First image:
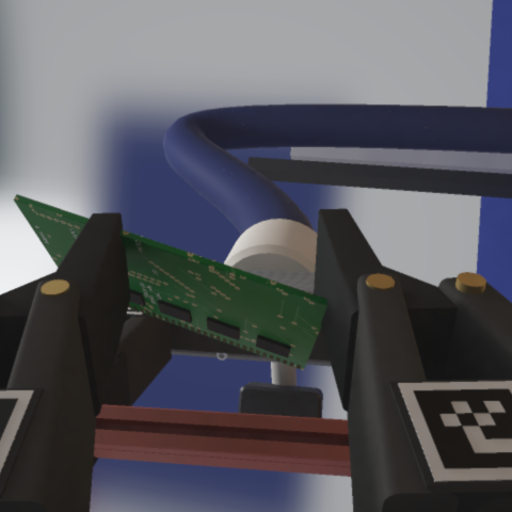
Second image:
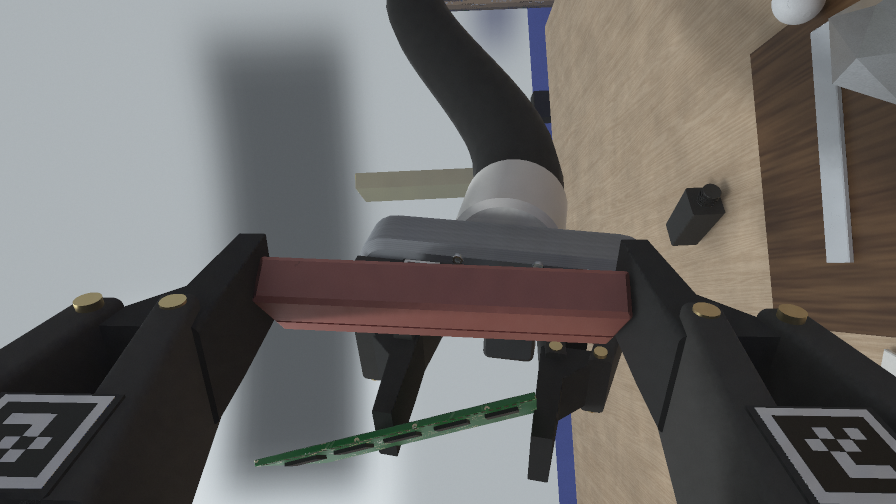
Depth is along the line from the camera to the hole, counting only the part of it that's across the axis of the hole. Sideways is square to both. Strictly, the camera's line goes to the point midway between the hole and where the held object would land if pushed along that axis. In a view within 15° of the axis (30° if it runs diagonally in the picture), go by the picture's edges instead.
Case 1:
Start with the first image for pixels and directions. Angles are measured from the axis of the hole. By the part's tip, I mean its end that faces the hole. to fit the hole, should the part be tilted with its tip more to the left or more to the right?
right
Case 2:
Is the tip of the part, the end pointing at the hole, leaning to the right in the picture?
No
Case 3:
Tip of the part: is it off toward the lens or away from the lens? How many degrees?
Away from the lens, 7°
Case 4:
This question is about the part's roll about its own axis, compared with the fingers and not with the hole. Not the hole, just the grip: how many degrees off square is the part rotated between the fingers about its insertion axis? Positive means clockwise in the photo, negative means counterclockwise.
21°
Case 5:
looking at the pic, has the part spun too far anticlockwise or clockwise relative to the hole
clockwise
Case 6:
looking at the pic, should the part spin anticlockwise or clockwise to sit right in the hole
anticlockwise
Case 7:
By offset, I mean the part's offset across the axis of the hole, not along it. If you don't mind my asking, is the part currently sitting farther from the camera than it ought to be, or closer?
farther
